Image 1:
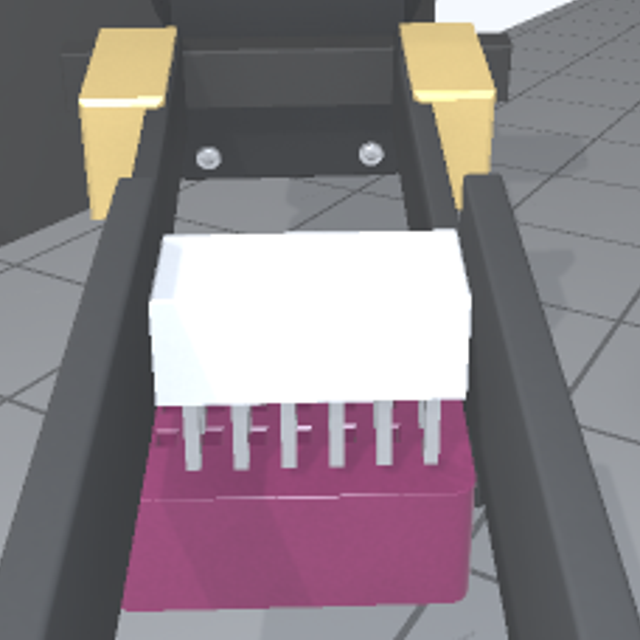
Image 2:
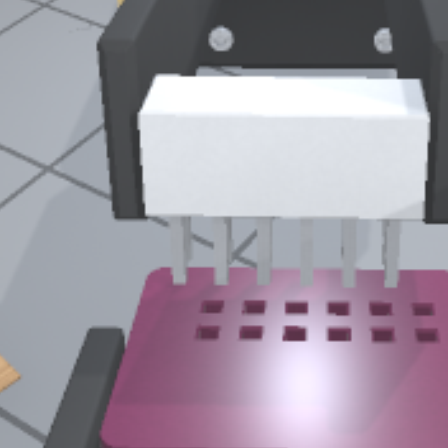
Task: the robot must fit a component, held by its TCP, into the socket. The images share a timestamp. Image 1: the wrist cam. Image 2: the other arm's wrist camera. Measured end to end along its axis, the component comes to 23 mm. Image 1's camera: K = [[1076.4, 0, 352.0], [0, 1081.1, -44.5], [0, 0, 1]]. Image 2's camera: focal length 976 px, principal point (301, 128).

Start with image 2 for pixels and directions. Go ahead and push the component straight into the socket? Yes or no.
No. Move the component 4 mm right and 7 mm to the near side. Then push it straight in.
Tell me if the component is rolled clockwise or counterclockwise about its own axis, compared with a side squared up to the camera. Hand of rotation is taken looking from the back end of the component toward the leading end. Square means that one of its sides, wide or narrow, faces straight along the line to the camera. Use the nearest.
Clockwise
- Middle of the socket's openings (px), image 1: (278, 418)
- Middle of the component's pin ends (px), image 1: (312, 443)
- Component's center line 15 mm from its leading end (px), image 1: (311, 331)
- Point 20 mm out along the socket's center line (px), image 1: (276, 273)
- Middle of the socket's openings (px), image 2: (317, 320)
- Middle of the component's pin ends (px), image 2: (285, 270)
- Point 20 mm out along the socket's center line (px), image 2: (318, 169)
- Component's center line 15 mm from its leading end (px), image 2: (285, 161)
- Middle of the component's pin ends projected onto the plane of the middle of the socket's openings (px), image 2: (286, 288)
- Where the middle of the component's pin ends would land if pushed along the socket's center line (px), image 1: (312, 461)
